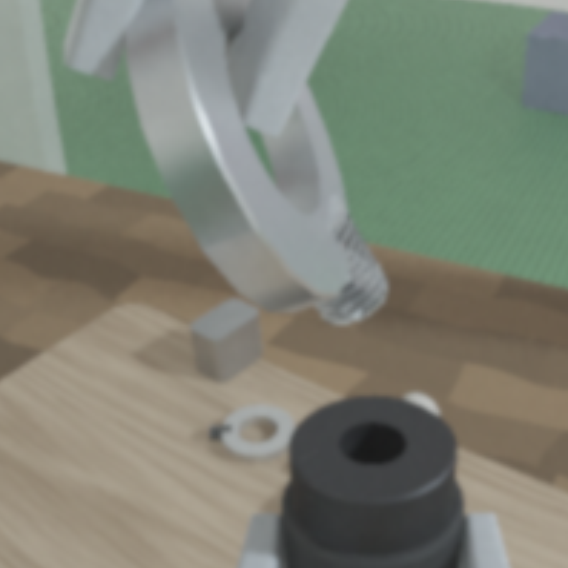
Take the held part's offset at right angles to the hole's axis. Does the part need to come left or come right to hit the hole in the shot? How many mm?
Right, 1.9 mm

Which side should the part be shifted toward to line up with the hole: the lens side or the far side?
the far side

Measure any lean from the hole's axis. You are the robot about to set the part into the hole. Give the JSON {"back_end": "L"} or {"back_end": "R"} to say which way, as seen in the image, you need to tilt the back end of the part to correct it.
{"back_end": "R"}

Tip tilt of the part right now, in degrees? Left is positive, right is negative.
-23.9°

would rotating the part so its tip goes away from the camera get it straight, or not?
no
